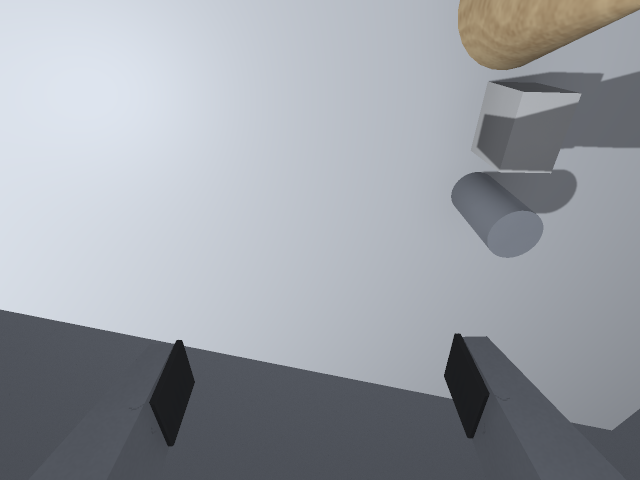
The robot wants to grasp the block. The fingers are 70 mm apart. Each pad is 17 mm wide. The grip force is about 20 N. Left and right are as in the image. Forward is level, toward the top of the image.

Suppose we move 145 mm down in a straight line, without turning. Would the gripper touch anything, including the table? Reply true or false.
false
